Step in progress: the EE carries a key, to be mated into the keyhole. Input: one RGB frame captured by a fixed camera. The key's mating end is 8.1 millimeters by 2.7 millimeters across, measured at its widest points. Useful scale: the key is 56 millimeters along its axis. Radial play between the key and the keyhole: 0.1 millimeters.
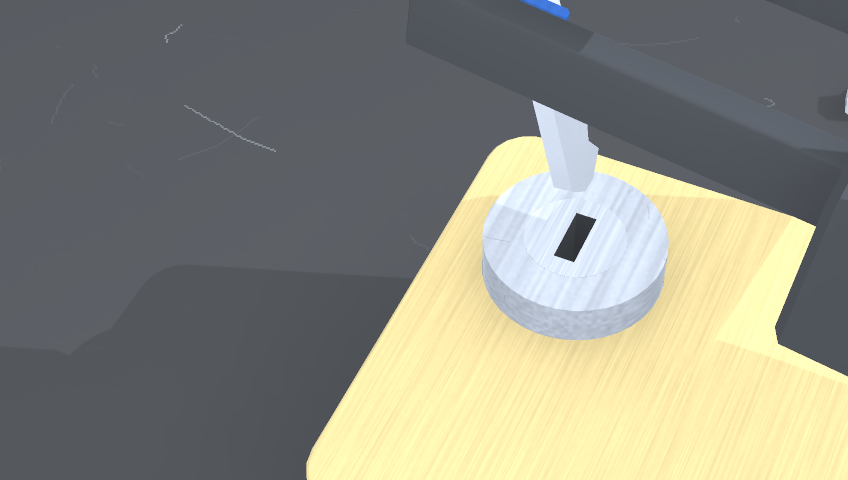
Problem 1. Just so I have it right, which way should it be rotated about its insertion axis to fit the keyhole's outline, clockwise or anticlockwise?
Anticlockwise
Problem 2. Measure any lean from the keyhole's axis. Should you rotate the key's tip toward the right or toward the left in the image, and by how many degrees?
Toward the left, 12°
